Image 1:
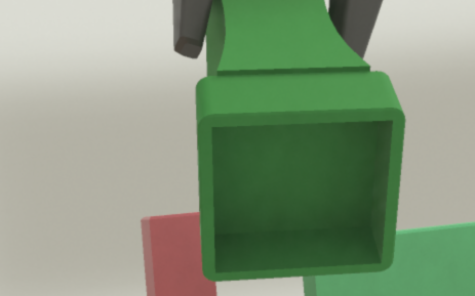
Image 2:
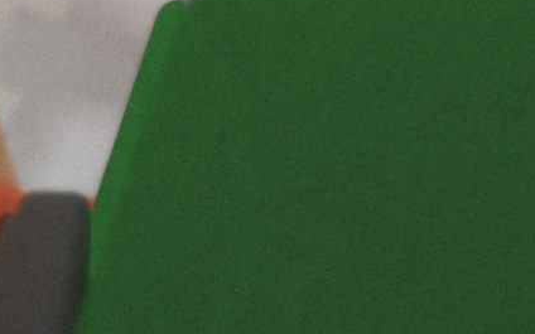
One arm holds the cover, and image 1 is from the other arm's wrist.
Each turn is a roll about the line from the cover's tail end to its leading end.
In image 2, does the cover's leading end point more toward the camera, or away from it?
away
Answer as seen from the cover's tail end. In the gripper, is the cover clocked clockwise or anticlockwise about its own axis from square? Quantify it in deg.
19° clockwise
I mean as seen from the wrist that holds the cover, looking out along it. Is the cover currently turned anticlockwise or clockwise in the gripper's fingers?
clockwise
